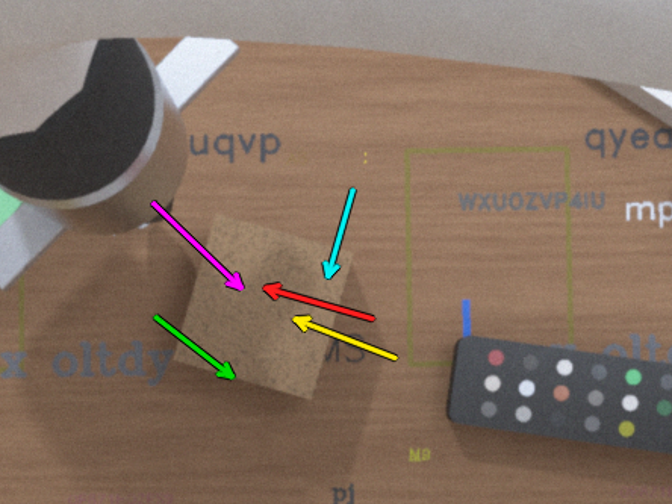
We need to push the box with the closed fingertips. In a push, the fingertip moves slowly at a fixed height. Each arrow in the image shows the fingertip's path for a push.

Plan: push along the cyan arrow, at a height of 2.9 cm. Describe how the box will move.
It slides, and turns clockwise by about 20° (seen from above).
